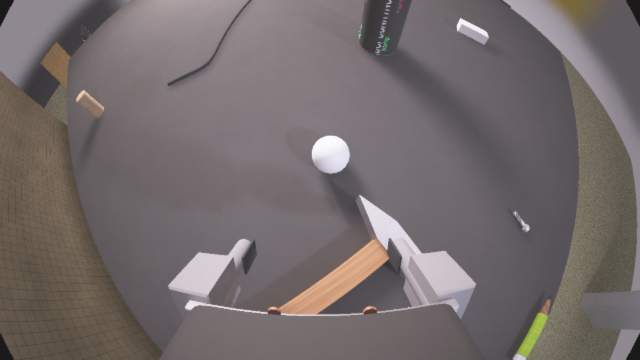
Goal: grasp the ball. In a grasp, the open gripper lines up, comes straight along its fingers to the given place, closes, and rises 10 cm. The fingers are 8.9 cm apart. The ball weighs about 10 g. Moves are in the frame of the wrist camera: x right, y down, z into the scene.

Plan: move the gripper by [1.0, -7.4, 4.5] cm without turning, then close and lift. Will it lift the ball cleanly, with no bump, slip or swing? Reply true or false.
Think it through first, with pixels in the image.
Open fingertips: [280, 145] and [384, 145]
Their height above the table: 2.0 cm
Way in: clear.
The fingers overlap it by 1.6 cm from their tips.
Width at the pads: 3.0 cm
Once gripped, the pads press on it about 15° from head-on.
Weight: about 10 g
Center of mass: [330, 154]
The pads can hold that.
Answer: true

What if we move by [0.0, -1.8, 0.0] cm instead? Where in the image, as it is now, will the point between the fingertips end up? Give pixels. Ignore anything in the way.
[321, 221]

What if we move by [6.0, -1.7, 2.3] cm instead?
[398, 215]

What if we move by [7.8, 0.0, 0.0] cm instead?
[430, 242]

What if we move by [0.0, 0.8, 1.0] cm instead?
[321, 253]

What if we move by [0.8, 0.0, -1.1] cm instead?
[334, 253]
